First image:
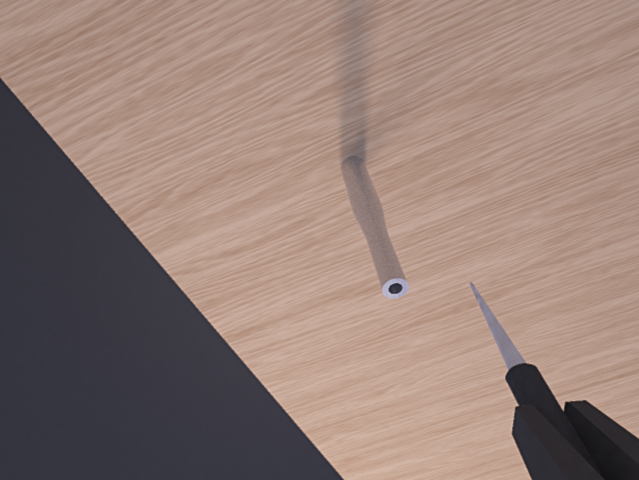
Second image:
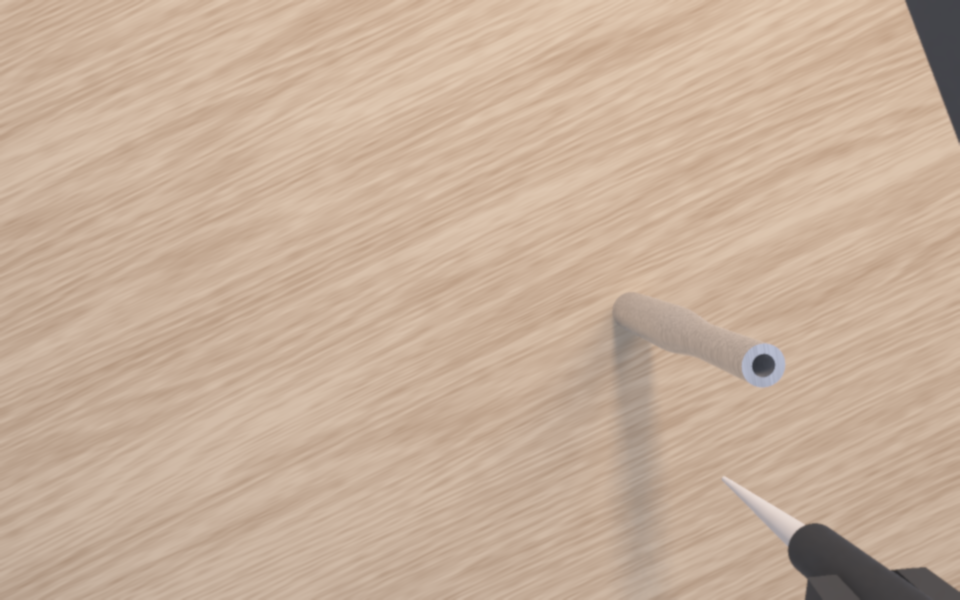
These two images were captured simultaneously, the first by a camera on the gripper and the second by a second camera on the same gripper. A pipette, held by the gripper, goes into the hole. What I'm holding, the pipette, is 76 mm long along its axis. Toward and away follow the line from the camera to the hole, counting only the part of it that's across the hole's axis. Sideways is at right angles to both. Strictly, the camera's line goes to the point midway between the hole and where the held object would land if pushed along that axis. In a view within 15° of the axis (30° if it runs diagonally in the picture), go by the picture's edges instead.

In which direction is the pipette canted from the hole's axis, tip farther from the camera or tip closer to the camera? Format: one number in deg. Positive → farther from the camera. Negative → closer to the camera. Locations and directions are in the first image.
-2
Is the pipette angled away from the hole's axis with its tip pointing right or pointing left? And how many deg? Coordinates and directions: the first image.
1 degree right
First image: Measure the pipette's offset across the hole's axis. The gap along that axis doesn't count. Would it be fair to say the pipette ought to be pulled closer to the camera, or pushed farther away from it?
pushed
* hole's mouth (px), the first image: [395, 288]
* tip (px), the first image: [471, 283]
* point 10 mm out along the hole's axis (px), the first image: [401, 305]
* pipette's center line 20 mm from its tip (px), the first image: [495, 327]
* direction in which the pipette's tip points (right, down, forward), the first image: [-0.07, -0.59, 0.80]
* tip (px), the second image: [724, 478]
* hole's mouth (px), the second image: [763, 365]
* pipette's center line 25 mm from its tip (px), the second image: [778, 521]
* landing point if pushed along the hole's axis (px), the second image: [688, 447]
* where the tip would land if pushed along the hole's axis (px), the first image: [449, 246]
